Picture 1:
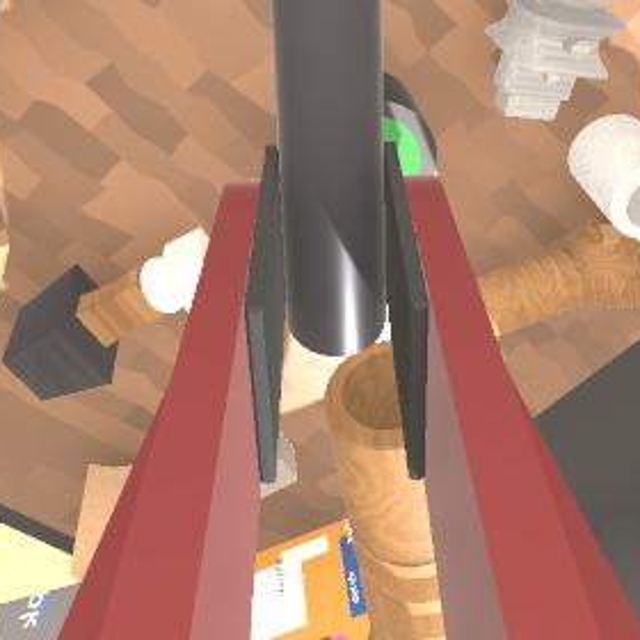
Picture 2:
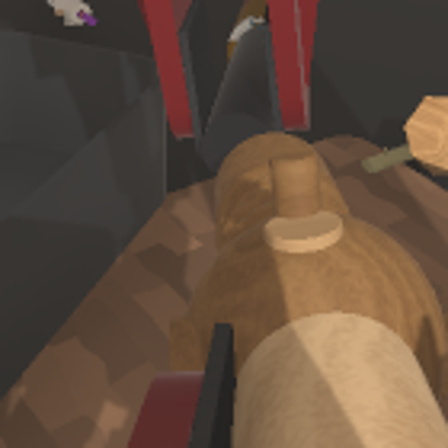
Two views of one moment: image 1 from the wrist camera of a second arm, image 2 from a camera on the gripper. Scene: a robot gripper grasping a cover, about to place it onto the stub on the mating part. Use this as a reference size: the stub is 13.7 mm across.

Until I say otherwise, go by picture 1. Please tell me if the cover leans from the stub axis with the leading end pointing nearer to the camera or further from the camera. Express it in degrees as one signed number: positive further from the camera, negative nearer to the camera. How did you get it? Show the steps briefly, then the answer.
Leading end at (389, 387)
30 mm back along its center line: (426, 568)
If it were straight, that would be at (391, 545)
The difference has a component of 25.7 px nearer to the camera
At about 7.59 px/mm, that's 25.7 / 7.59 = 3.4 mm
Its rear end leans asin(3.4 / 30) = 7° that way, so its leading end points further from the camera
=> 7
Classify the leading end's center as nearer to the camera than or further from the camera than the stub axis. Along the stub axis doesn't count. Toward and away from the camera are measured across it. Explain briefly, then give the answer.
Picture 1: leading end at (389, 387), stub at (336, 314)
Picture 2: leading end at (272, 188), stub at (237, 147)
Let g be the gap along the axis, d the offset away from picture 1's camera, and s the offset to the right in picture 1
s ≈ 7.3 mm
In picture 1 it looks 9.4 mm out along the axis: 0.74 g - 0.68 d + 0.03 s = 9.4
In picture 2 it looks 5.2 mm out along the axis: 0.42 g + 0.84 d - 0.35 s = 5.2
Solving: g = 14.3 mm, d = 2.1 mm
=> further
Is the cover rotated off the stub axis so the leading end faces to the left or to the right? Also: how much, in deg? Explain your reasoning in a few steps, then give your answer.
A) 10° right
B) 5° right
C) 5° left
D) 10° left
Leading end at (389, 387)
30 mm back along its center line: (426, 568)
If it were straight, that would be at (391, 545)
The difference has a component of 32.6 px to the right
At about 6.54 px/mm, that's 32.6 / 6.54 = 5.0 mm
Its rear end leans asin(5.0 / 30) = 10° that way, so its leading end points to the left
=> D
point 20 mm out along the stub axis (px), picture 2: (224, 197)
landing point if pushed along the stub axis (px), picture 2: (277, 153)
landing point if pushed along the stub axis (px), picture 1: (388, 303)
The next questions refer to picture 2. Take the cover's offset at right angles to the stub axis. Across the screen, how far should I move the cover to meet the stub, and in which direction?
7.6 mm to the left
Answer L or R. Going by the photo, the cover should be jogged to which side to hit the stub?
L
